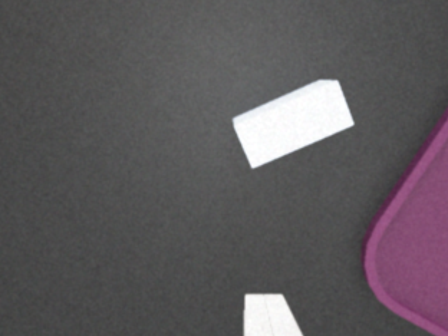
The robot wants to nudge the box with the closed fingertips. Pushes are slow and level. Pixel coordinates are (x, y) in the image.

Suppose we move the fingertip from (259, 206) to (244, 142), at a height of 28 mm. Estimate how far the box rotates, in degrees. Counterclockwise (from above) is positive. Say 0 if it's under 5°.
-26
